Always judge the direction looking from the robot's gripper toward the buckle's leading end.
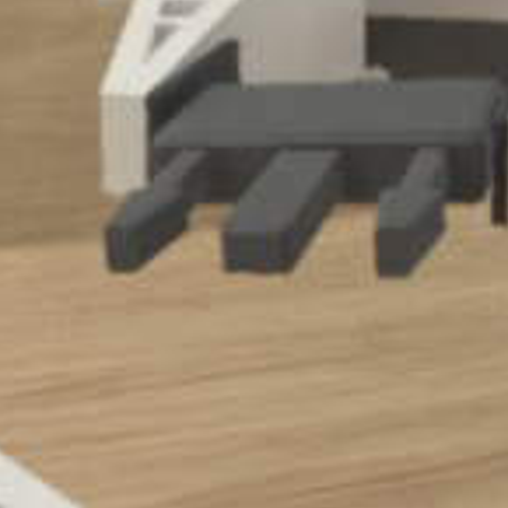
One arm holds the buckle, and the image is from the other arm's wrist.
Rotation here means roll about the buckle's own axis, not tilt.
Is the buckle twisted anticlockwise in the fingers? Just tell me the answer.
no

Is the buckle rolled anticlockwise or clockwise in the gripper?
clockwise
